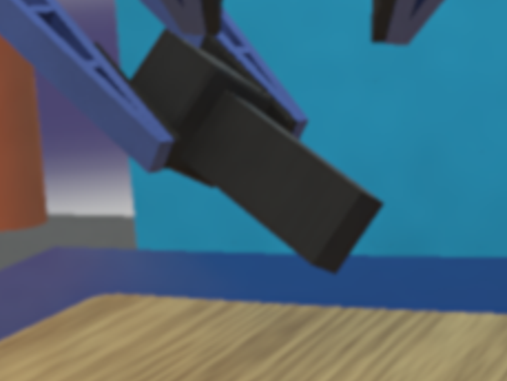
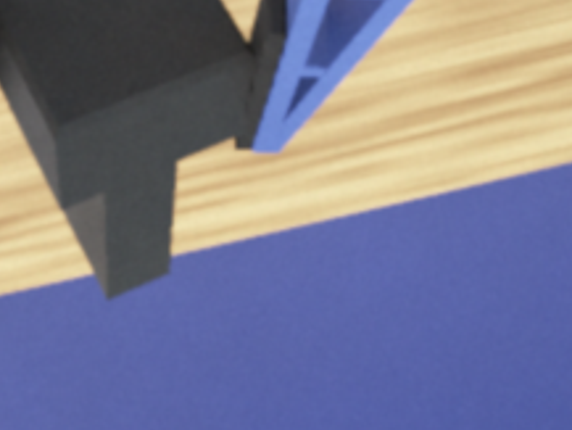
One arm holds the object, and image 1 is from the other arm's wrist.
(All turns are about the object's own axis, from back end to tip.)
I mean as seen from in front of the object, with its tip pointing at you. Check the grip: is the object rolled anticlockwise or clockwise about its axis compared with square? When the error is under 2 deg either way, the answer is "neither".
clockwise
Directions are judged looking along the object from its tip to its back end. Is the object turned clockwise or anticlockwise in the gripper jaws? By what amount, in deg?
27 deg clockwise
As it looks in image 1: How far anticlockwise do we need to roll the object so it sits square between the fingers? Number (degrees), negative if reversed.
27
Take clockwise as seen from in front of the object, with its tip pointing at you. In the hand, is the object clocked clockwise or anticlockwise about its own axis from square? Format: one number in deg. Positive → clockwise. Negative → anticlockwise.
27
